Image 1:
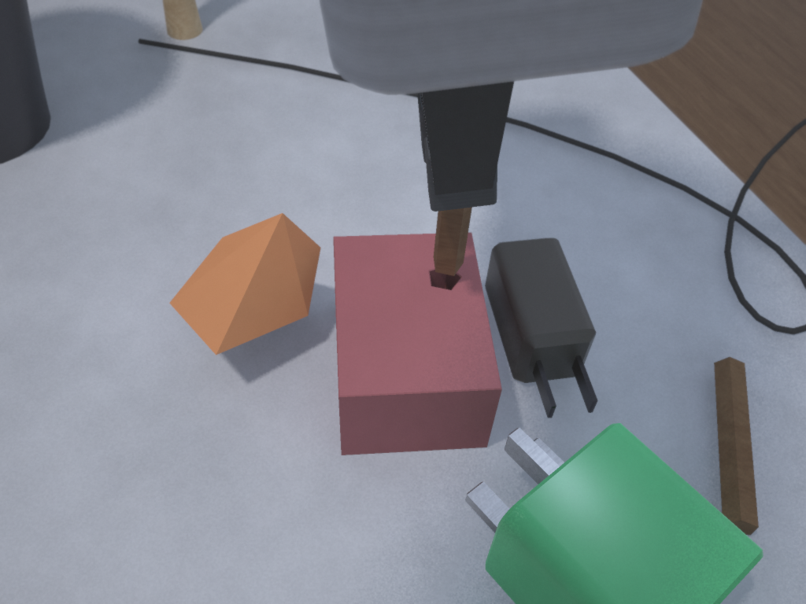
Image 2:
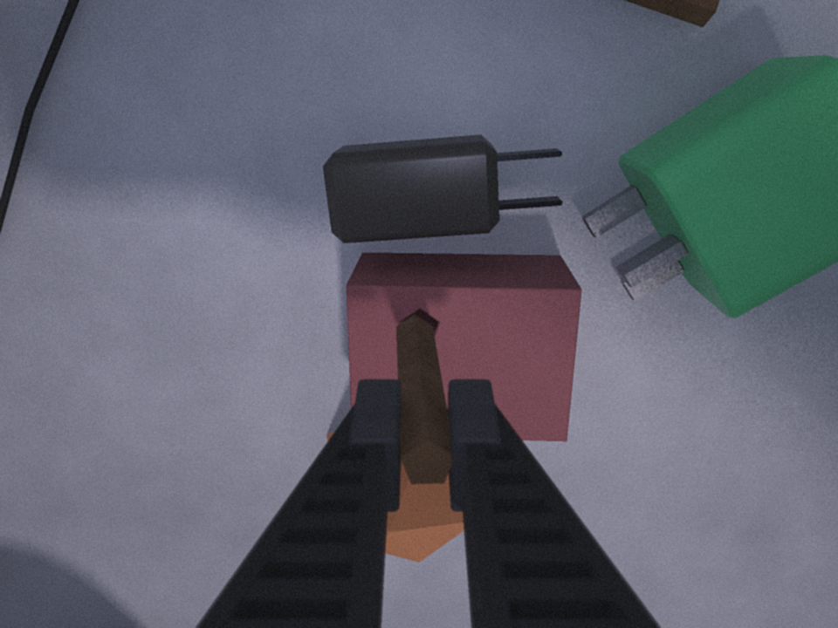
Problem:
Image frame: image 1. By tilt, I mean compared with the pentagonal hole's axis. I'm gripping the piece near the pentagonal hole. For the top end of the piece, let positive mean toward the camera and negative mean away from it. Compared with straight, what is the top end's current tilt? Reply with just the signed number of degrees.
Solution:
5
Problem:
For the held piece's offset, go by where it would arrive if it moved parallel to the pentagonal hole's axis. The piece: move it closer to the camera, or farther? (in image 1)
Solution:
Closer
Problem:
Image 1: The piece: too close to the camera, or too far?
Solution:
Too far
